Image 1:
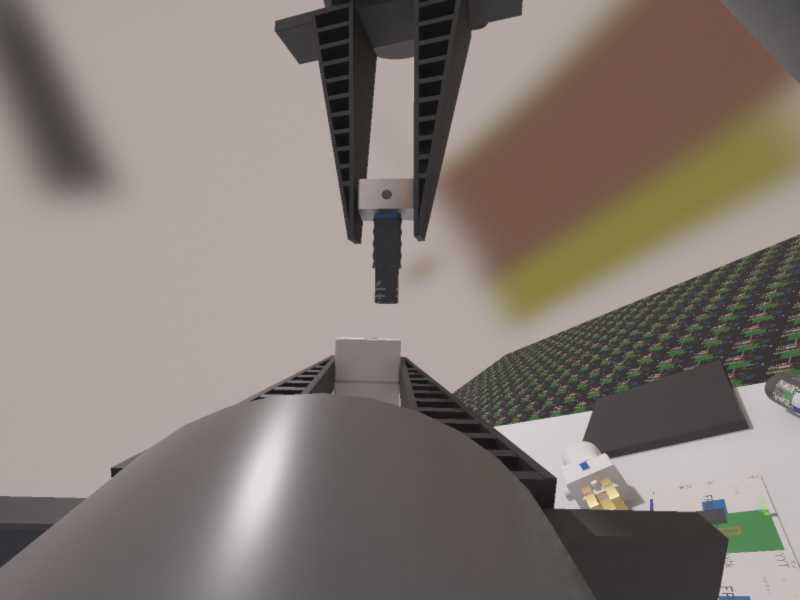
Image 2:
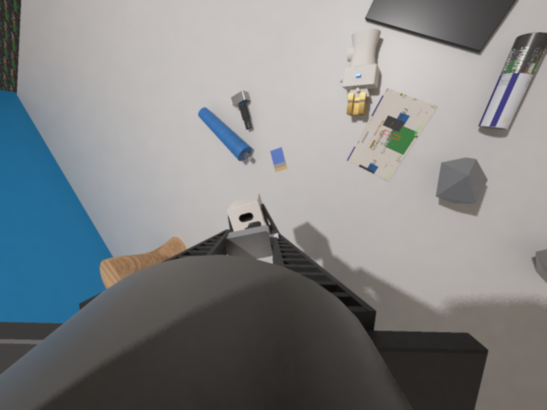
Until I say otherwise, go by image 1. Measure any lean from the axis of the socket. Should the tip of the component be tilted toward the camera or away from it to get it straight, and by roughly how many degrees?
Away from the camera, 2°

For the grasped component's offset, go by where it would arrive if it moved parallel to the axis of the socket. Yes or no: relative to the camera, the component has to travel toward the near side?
No

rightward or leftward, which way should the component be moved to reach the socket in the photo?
leftward

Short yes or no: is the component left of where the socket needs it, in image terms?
No

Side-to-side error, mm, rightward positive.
6.6 mm
